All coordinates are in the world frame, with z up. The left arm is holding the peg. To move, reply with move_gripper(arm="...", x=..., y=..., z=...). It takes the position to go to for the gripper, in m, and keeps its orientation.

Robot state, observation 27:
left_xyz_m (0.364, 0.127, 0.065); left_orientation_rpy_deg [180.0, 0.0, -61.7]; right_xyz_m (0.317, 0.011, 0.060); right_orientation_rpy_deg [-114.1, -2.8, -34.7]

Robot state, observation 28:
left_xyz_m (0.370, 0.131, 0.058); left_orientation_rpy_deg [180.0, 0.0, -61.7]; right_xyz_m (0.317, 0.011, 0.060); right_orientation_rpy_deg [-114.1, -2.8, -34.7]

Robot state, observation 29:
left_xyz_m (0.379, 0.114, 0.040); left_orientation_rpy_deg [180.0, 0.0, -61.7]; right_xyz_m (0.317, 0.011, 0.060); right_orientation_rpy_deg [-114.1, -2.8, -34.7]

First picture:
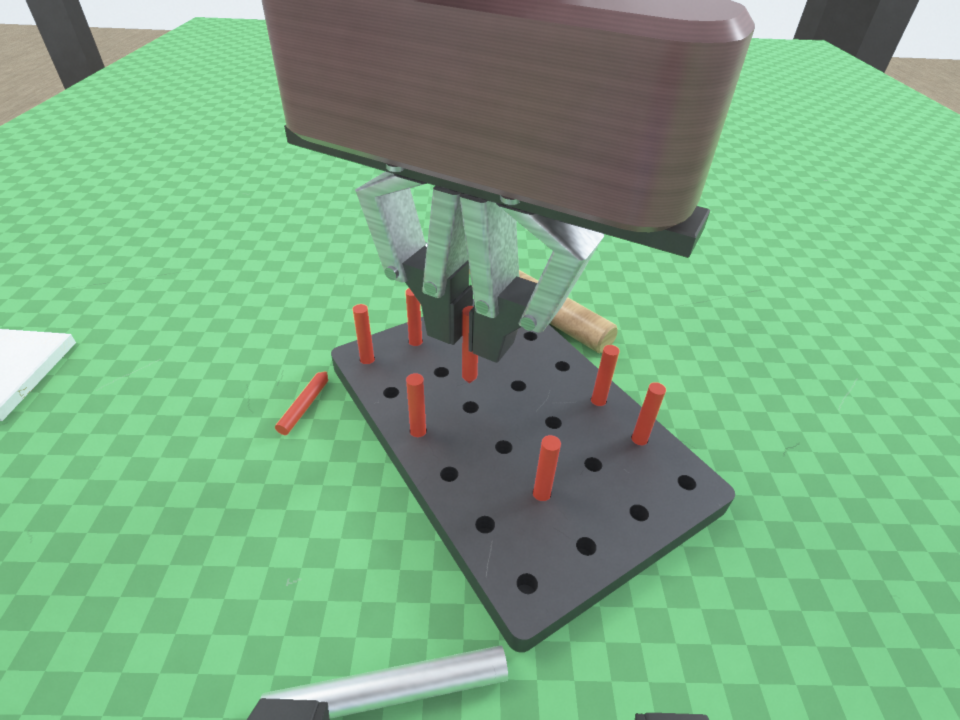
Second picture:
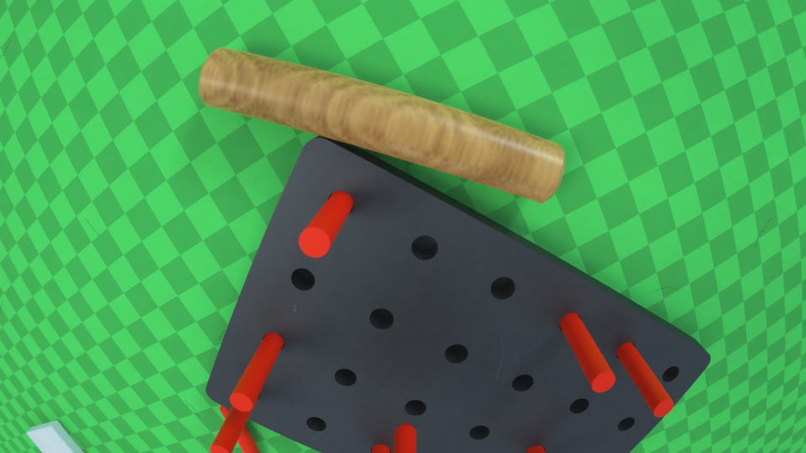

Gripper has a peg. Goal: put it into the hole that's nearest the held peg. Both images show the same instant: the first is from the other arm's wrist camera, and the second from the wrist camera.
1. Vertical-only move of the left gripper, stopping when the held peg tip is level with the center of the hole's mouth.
move_gripper(arm="left", x=0.379, y=0.114, z=0.030)
